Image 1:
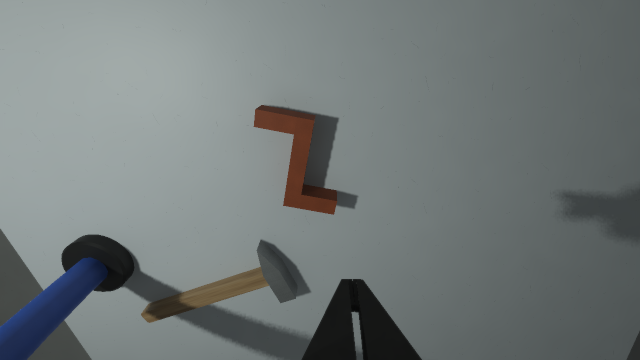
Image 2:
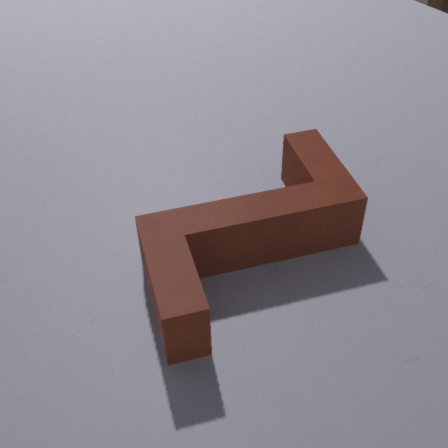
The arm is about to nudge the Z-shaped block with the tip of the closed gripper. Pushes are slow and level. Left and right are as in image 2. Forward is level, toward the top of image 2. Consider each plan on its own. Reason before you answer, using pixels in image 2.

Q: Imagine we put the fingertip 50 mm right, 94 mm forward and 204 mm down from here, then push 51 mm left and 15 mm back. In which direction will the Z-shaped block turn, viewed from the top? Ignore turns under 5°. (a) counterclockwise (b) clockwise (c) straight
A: Center of mass: (252, 230)
Path: (382, 177) to (294, 194)
Looking along the push, its line passes 32 mm right of the center of mass.
Pushing on the right turns it counterclockwise.
Answer: a

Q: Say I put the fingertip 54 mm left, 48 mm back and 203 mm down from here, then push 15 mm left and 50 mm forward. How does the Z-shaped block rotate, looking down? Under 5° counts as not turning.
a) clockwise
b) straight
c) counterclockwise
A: Center of mass: (252, 230)
Path: (184, 407) to (156, 304)
Looking along the push, its line passes 52 mm left of the center of mass.
Pushing on the left turns it clockwise.
Answer: a
